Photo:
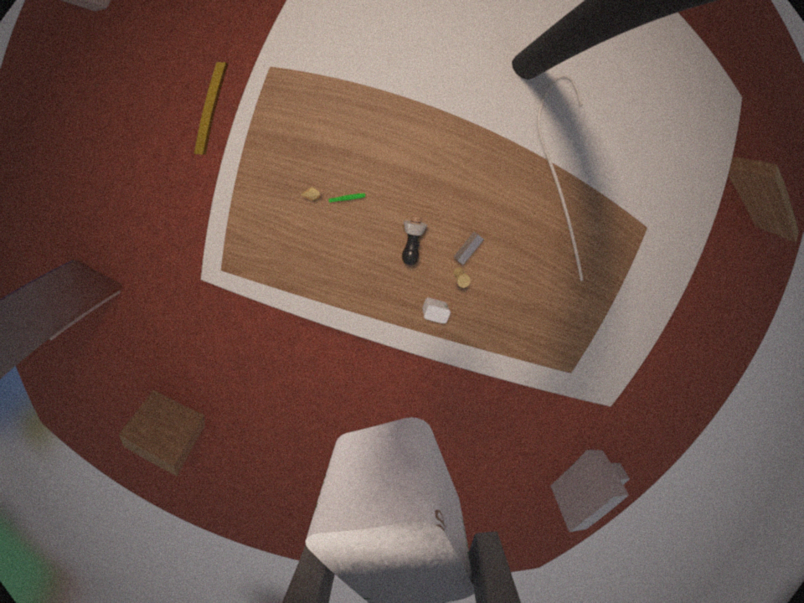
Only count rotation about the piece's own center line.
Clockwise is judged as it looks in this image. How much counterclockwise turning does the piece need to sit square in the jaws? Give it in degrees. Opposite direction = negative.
-20
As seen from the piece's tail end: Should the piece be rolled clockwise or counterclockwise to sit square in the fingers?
Clockwise
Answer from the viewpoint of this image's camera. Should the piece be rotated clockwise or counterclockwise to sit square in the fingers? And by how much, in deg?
Clockwise, 20°
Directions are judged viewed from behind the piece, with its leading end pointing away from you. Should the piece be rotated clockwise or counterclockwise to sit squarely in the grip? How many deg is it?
Clockwise, 20°
